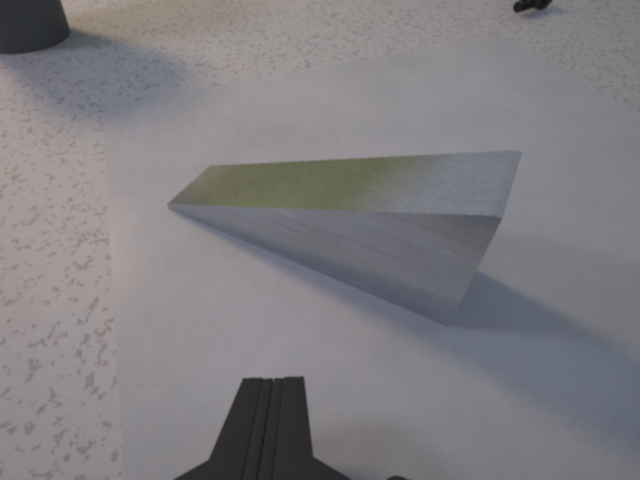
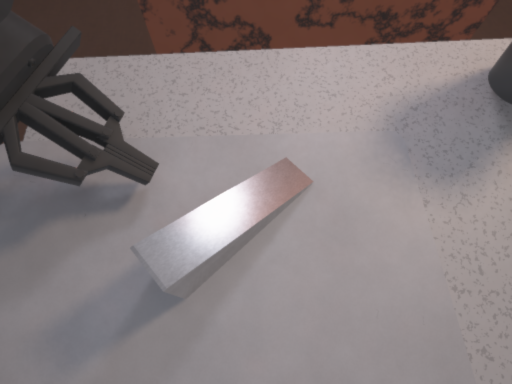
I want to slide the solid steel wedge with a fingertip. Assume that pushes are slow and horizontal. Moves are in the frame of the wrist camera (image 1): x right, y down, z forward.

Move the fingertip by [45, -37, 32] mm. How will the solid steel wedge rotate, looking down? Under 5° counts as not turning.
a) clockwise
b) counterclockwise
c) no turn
b

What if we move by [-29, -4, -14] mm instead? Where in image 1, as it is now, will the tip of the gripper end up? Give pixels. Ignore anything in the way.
[129, 402]

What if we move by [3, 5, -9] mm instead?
[284, 433]
